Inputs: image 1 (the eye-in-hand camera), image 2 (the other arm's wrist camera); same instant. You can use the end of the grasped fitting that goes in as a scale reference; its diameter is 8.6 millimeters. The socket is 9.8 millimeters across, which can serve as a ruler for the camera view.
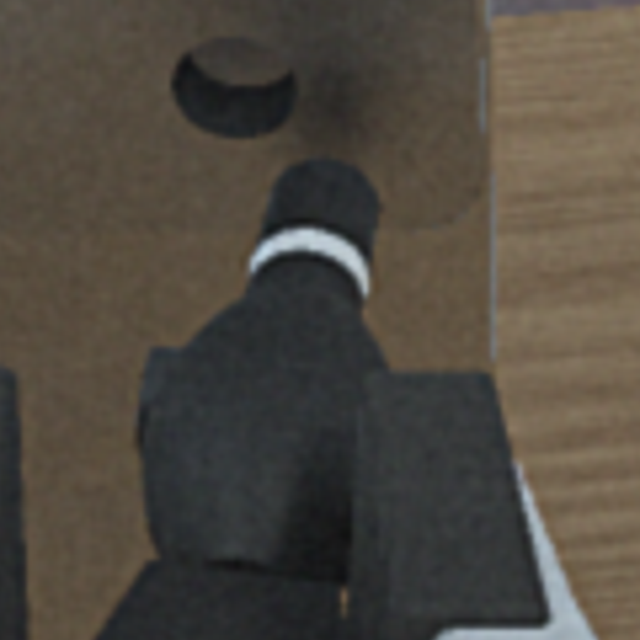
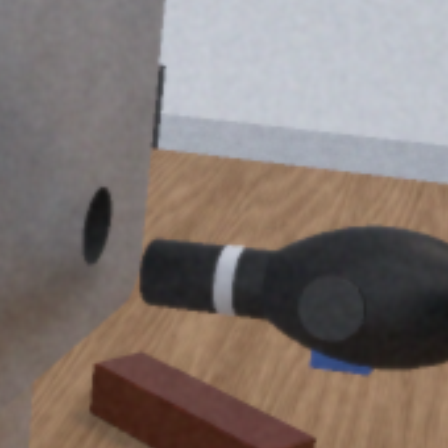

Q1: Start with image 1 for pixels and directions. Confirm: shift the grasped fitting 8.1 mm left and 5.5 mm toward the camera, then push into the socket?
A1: No. Swing the grasped fitting's rear end 3° right and 4° away from the camera, pivoting on its leading end. Then make that move, and guide it straight in.
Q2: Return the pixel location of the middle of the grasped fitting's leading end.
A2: [325, 201]
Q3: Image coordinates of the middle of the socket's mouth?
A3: [234, 89]
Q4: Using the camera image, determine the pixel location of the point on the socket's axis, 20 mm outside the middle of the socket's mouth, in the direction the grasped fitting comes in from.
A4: [203, 260]
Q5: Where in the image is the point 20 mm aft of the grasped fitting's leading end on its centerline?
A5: [290, 367]
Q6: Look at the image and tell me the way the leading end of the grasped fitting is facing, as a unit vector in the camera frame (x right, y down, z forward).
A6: [0.14, -0.54, 0.83]
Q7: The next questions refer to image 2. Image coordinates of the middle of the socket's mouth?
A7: [97, 226]
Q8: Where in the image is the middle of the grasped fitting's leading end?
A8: [151, 271]
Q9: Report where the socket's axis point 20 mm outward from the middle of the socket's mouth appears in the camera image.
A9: [257, 254]
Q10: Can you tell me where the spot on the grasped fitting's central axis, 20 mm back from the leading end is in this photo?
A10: [306, 289]
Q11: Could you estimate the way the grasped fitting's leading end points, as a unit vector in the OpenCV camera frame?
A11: [-0.88, -0.14, 0.45]
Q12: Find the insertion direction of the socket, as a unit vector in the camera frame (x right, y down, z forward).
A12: [-0.90, -0.21, 0.38]
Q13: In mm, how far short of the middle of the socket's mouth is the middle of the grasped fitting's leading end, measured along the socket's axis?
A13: 5.2 mm
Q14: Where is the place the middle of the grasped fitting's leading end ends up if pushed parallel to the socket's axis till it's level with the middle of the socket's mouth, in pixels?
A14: [112, 264]
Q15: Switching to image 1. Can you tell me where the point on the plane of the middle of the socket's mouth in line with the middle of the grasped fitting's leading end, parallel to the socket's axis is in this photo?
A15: [329, 159]
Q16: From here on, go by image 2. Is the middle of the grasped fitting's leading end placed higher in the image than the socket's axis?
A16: no
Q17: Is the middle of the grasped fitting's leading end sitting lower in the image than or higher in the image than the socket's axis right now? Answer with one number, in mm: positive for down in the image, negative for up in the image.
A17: 4.4
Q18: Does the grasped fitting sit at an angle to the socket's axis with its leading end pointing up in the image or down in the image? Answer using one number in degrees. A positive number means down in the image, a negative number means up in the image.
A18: 4
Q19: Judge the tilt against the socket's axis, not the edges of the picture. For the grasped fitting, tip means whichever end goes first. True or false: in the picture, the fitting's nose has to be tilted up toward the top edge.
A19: True
